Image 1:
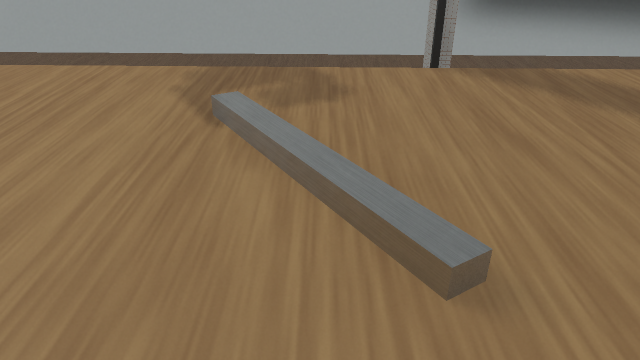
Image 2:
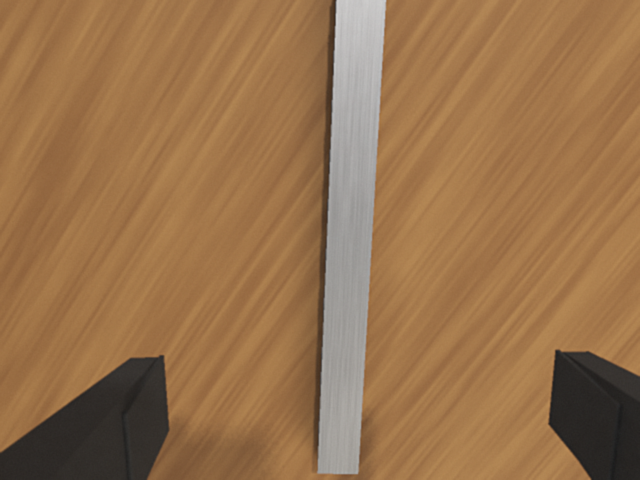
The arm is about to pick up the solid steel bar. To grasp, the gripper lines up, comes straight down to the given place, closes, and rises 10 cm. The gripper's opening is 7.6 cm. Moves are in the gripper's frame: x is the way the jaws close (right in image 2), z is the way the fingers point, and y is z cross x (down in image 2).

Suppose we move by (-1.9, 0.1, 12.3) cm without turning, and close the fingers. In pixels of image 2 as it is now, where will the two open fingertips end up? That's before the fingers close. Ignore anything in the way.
(198, 254) and (376, 252)

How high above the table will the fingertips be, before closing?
0.7 cm

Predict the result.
It's held firmly, and lifts cleanly.

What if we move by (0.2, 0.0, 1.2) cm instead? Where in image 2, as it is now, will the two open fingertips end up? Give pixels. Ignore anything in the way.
(191, 365) and (536, 361)

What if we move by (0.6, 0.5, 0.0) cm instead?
(201, 417) and (580, 411)
